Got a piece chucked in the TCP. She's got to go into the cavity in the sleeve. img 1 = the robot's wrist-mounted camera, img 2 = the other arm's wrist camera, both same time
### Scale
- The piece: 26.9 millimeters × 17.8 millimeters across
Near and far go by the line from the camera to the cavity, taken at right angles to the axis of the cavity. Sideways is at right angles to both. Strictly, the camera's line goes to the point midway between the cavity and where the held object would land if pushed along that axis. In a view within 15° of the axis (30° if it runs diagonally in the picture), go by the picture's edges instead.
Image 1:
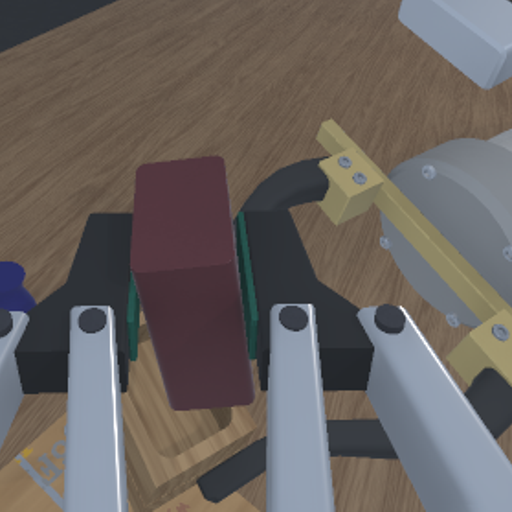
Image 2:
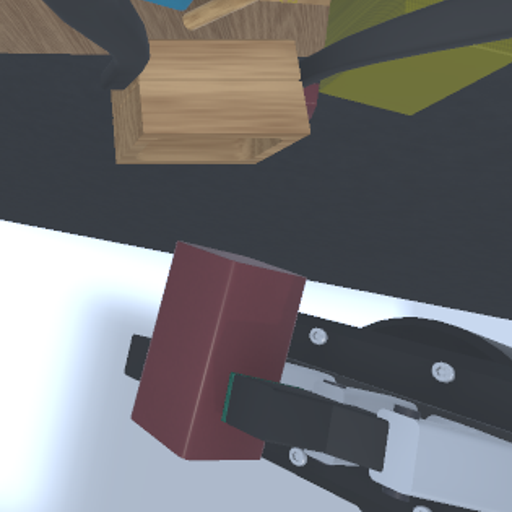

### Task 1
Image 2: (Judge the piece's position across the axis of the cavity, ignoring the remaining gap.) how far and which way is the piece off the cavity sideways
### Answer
5 mm right
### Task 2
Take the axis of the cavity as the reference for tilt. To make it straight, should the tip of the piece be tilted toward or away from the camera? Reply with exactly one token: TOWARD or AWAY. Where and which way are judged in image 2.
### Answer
AWAY
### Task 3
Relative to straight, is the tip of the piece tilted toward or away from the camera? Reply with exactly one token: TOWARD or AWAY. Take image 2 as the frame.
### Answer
TOWARD
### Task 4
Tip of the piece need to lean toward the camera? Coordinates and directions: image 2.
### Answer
No
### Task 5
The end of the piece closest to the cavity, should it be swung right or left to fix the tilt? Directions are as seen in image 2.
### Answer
It should be swung left.
